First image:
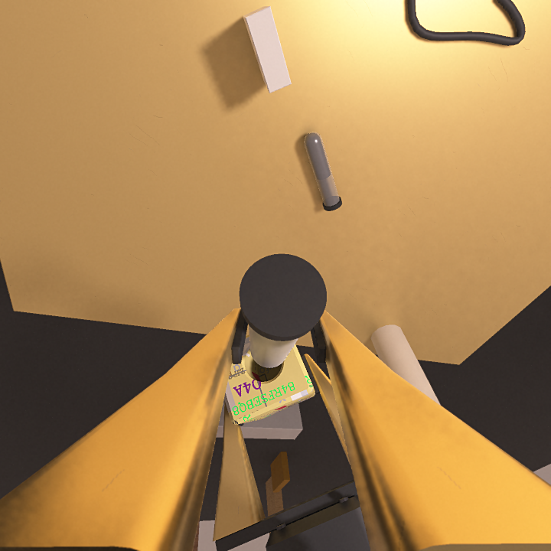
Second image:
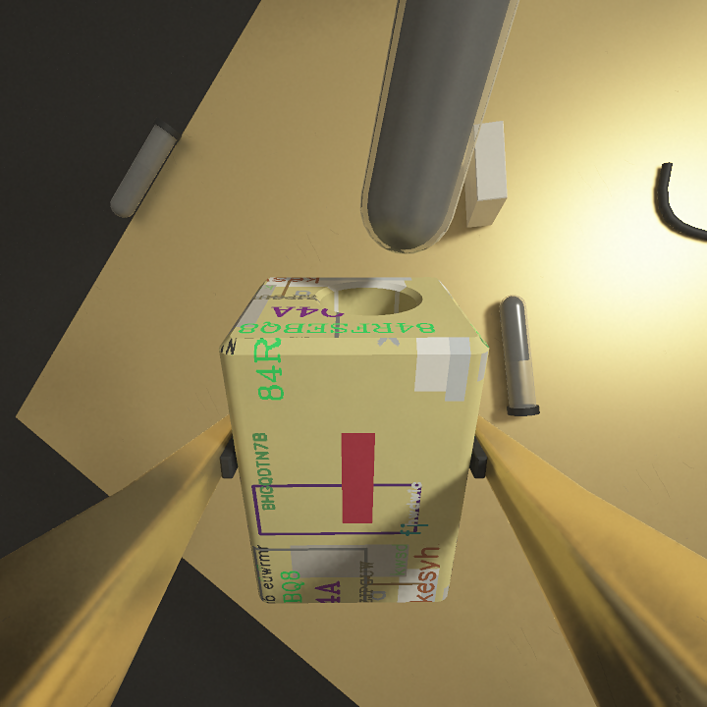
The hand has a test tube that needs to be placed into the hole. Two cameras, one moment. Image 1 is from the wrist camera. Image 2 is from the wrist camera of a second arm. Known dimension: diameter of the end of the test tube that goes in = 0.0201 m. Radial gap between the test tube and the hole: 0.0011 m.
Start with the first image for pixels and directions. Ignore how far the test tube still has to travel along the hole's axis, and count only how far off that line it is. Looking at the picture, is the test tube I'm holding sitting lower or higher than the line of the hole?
higher

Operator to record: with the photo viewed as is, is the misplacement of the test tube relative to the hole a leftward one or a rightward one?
Rightward

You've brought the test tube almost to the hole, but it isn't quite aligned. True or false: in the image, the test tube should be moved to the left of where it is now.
True

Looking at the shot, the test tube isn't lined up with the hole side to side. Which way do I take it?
Left

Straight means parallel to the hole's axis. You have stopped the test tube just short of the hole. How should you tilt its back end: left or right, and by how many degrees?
Left, 11°

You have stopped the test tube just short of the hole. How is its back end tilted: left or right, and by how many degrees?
Right, 11°

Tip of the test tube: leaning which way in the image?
Left
